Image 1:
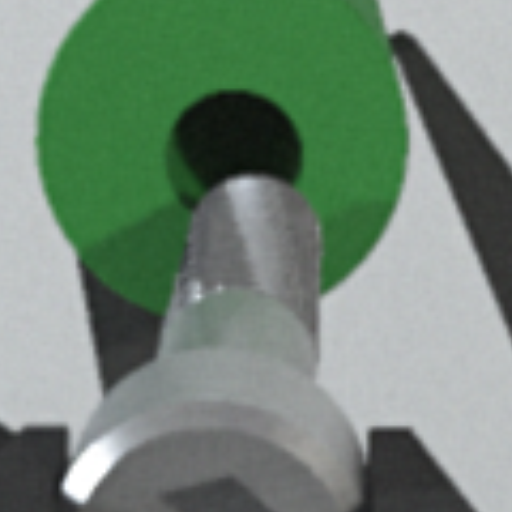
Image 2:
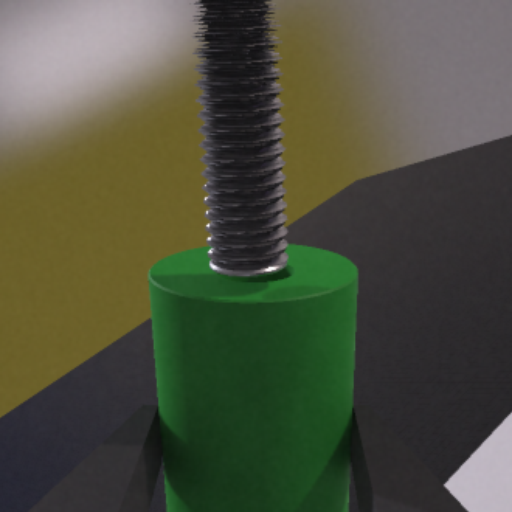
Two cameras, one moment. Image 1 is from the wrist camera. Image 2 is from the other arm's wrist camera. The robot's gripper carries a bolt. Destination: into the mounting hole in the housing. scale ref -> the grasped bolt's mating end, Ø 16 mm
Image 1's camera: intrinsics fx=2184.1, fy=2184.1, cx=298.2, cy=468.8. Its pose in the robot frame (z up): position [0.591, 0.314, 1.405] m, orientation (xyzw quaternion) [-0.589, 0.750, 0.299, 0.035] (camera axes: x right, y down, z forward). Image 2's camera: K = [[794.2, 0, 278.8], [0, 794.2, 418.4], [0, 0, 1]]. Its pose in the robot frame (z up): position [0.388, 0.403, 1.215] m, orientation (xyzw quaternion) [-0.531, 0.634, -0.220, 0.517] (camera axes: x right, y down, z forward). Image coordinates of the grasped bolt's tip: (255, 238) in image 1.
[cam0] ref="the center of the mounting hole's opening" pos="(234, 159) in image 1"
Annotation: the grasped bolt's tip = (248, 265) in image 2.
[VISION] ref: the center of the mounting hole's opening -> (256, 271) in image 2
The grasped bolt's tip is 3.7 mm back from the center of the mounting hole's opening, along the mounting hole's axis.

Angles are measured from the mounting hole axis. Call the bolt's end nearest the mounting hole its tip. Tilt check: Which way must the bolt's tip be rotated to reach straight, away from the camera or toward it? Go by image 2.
The tip must be rotated 1.9° toward the camera.

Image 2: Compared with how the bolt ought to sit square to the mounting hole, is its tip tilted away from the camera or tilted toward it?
Away from the camera

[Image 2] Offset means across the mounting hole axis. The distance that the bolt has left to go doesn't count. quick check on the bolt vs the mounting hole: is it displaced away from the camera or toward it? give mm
toward the camera, 9.0 mm

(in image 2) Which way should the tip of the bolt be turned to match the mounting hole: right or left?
Left

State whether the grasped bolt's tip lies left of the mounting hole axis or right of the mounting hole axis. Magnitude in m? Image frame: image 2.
0.0015 m left

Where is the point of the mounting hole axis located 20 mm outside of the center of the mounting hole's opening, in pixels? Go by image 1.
(228, 192)

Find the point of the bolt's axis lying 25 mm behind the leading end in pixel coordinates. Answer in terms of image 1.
(246, 298)

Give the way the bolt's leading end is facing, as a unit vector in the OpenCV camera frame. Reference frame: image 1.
[0.02, -0.36, 0.93]

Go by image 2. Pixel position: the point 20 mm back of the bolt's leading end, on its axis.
(243, 160)

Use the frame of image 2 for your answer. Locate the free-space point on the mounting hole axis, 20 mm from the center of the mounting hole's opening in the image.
(254, 172)

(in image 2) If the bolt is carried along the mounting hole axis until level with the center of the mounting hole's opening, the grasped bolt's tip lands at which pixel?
(249, 283)

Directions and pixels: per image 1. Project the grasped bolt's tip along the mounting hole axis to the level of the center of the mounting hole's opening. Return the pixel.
(255, 232)

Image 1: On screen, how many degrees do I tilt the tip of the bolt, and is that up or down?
2.4°, down

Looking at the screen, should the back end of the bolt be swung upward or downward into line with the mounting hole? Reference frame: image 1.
upward
